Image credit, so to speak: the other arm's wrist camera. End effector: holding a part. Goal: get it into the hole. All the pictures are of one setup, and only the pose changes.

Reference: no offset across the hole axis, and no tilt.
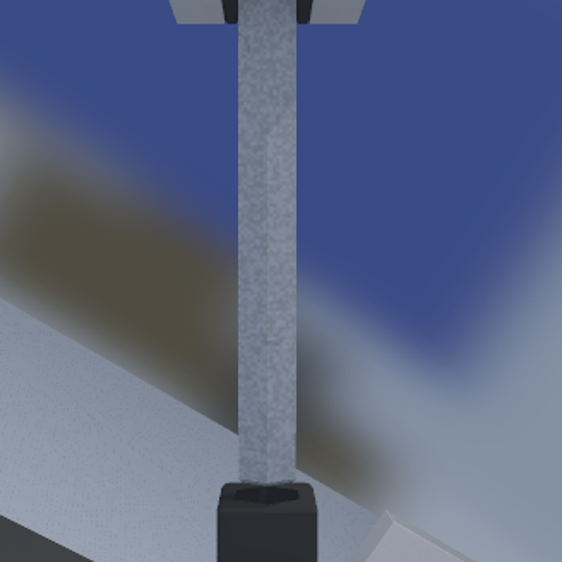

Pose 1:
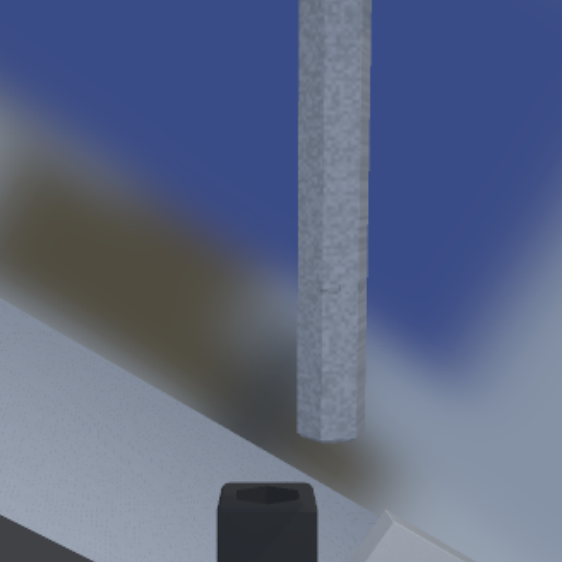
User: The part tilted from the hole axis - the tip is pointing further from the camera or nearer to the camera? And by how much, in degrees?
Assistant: Further, 6°
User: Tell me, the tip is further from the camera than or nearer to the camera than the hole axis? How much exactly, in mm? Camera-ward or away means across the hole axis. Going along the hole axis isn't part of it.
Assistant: Nearer, 6.1 mm
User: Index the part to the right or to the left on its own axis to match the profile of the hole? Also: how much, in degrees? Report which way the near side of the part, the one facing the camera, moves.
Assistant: Right, 20°
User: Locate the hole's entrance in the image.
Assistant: [267, 494]
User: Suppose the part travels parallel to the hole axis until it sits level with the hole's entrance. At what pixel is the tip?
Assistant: [330, 509]
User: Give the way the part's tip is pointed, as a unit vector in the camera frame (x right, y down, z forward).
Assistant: [0.00, 0.99, 0.14]
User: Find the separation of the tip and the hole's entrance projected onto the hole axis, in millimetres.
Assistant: 8.2 mm

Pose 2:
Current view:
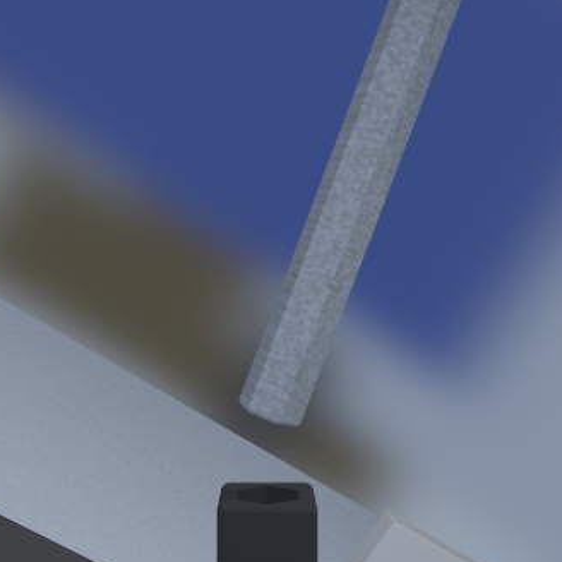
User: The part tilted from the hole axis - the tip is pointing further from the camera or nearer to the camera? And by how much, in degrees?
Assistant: 0°
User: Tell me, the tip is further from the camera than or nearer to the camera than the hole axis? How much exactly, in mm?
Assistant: Nearer, 2.3 mm
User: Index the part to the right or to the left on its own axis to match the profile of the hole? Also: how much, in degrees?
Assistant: Left, 18°
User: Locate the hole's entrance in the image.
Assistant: [267, 494]
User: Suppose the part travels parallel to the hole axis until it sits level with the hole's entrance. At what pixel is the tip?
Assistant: [267, 499]
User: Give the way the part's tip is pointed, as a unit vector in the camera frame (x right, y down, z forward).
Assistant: [-0.35, 0.94, 0.03]
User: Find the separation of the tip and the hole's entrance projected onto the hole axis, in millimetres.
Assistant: 9.6 mm

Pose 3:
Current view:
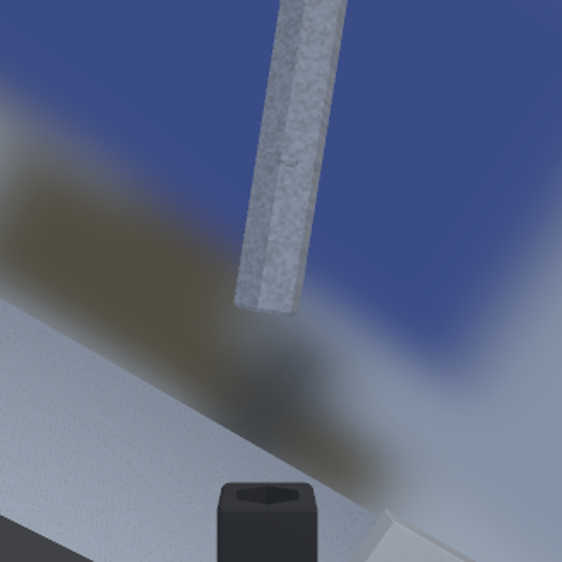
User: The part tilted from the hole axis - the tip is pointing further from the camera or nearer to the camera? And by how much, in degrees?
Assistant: 0°
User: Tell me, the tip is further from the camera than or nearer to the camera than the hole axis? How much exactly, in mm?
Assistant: Nearer, 3.6 mm
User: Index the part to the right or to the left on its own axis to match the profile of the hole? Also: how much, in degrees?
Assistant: Right, 15°
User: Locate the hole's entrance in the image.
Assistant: [267, 494]
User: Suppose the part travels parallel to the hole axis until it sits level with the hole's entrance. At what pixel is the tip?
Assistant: [265, 502]
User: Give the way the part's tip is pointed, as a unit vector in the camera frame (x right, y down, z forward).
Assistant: [-0.15, 0.99, 0.04]
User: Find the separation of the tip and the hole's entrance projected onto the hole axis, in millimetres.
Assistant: 21.6 mm

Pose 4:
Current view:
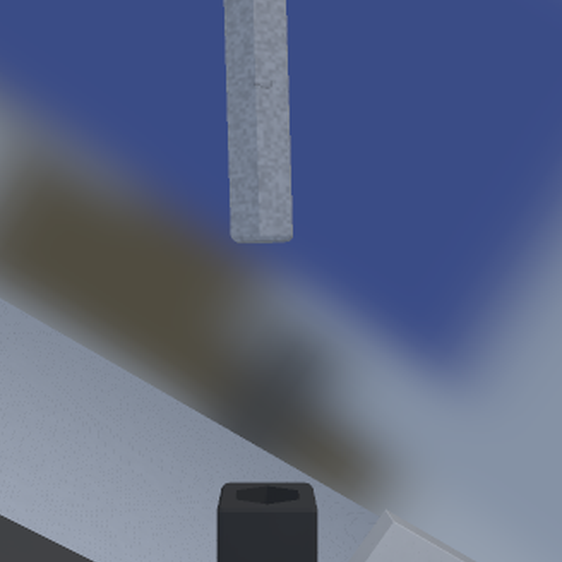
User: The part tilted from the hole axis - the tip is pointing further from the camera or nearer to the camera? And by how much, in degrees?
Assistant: Nearer, 1°
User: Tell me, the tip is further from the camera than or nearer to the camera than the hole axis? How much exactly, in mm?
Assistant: Nearer, 5.0 mm
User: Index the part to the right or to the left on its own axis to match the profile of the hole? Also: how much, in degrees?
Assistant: Right, 4°
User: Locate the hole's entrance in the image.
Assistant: [267, 494]
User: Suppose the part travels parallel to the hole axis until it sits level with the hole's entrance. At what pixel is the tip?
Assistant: [262, 506]
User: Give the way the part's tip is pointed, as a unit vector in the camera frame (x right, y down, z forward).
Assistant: [0.03, 1.00, 0.02]
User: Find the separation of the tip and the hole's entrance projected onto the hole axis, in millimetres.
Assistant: 29.4 mm

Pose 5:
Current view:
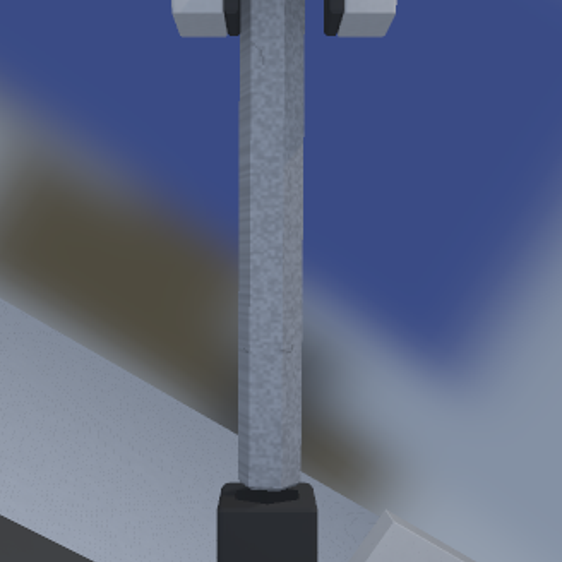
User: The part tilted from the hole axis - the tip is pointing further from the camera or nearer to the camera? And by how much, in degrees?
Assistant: Further, 1°
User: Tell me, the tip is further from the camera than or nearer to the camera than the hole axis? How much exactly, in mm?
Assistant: Further, 1.8 mm
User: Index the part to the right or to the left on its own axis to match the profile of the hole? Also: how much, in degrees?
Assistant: Left, 22°
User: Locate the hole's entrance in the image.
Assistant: [267, 494]
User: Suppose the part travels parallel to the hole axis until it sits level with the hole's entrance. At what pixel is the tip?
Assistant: [269, 490]
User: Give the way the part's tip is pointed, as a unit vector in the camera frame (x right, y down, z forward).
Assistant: [-0.01, 1.00, 0.05]
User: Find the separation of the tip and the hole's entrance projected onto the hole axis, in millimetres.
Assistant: 0.8 mm

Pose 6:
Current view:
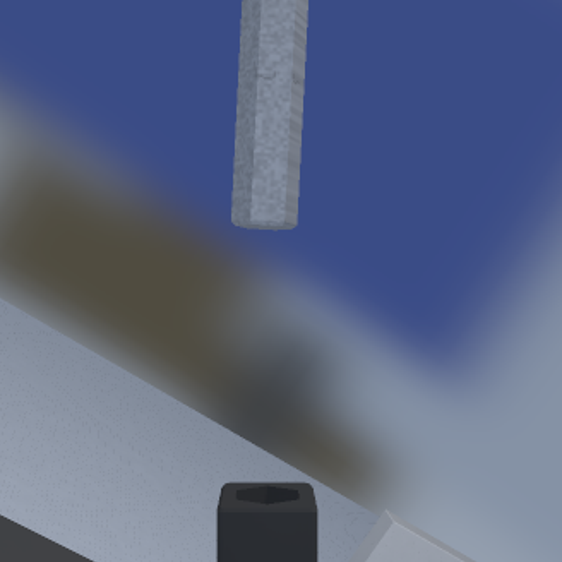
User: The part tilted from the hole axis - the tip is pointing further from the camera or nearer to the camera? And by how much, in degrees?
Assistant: Nearer, 2°
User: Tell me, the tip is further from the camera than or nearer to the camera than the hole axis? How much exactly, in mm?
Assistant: Nearer, 1.3 mm
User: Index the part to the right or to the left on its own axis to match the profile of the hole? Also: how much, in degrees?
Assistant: Right, 23°
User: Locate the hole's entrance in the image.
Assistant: [267, 494]
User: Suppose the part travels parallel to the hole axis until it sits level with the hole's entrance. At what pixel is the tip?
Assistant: [264, 497]
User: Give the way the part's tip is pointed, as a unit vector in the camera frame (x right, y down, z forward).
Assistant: [-0.05, 1.00, 0.01]
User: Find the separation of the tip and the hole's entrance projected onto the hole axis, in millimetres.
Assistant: 31.1 mm

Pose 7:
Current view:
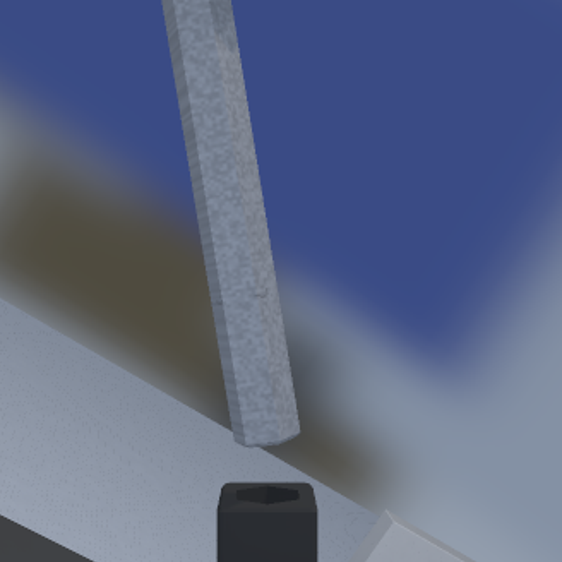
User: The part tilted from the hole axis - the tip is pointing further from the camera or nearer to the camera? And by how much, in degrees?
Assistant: 0°
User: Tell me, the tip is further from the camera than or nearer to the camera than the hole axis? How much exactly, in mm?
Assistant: Nearer, 4.1 mm
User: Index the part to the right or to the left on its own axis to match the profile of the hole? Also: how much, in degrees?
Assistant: Left, 23°
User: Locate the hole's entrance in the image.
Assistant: [267, 494]
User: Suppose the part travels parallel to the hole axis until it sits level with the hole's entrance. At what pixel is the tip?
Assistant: [267, 504]
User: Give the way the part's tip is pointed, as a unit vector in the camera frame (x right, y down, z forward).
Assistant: [0.16, 0.99, 0.04]
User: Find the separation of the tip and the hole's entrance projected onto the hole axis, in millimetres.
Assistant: 7.2 mm
